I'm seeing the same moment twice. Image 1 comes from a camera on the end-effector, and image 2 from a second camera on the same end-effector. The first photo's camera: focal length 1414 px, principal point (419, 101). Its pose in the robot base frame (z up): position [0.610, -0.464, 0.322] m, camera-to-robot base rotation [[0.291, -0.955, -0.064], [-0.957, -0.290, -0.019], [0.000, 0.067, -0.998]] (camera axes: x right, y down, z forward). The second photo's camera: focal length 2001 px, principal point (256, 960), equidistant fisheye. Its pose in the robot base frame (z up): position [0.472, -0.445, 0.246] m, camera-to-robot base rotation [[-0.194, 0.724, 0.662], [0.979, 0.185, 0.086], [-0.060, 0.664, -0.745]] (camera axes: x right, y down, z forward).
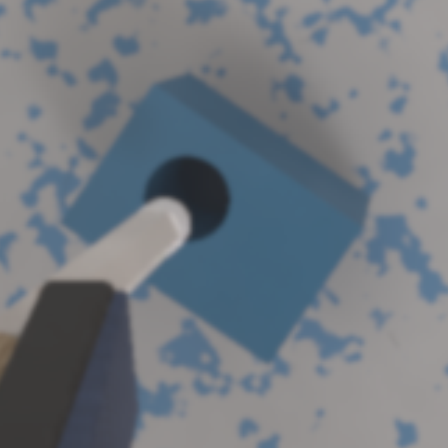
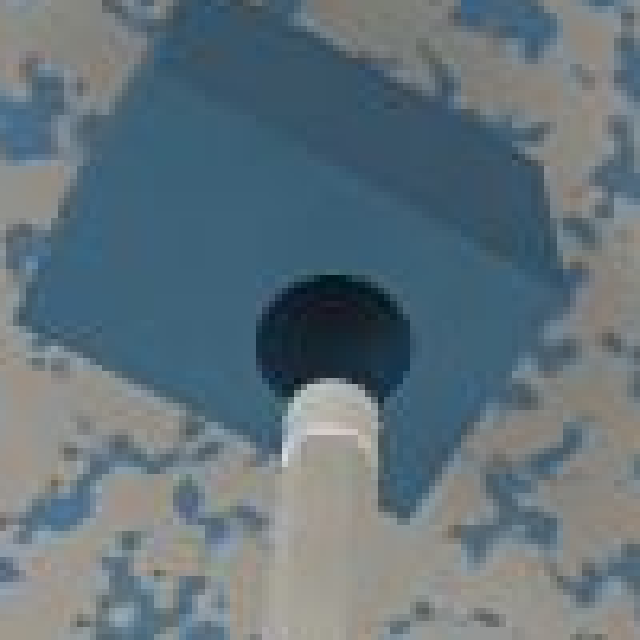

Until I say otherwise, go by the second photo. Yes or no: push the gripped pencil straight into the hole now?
Yes. It's lined up and straight, so slide it straight in.

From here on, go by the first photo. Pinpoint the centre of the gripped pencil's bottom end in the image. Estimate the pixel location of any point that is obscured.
(165, 223)

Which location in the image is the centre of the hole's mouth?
(187, 198)

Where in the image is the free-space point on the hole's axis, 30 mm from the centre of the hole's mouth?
(159, 222)

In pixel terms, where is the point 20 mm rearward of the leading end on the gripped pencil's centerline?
(144, 241)

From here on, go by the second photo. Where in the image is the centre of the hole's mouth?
(334, 346)

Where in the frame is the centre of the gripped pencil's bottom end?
(332, 417)

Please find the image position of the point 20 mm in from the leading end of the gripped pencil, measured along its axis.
(326, 514)

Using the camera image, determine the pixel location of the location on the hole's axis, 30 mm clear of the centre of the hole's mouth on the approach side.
(325, 473)

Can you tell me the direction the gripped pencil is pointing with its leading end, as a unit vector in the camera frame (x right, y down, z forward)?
[0.06, -0.66, 0.75]

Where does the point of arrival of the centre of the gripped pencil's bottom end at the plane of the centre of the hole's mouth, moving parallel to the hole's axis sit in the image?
(337, 333)

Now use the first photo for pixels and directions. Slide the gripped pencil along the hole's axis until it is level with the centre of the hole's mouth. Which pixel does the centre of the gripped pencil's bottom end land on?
(184, 206)
